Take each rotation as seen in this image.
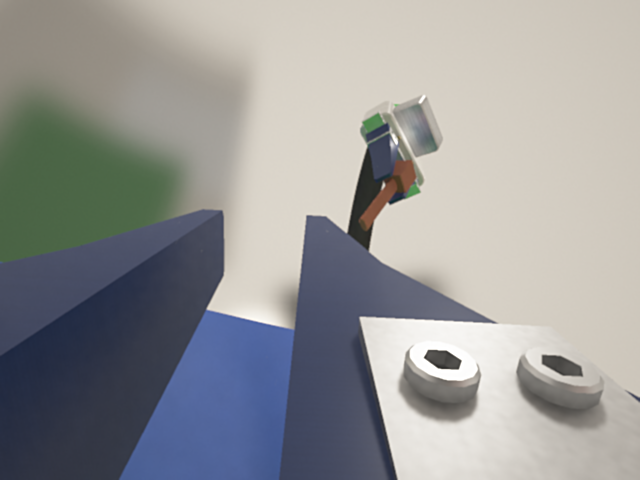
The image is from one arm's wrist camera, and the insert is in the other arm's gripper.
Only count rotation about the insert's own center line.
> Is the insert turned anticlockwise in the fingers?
No
